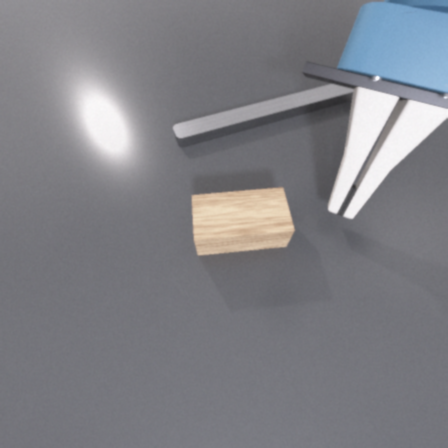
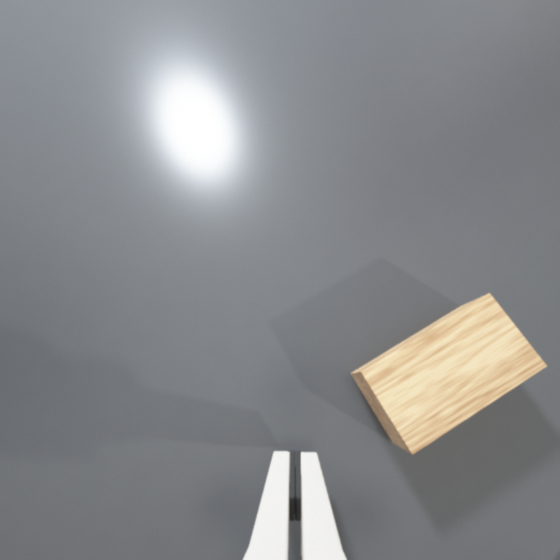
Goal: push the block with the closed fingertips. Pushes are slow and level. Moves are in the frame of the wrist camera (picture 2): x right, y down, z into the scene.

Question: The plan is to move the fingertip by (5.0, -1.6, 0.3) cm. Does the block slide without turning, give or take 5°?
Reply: No

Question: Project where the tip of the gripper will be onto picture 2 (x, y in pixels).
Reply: (419, 416)

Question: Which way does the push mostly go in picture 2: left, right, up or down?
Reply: right
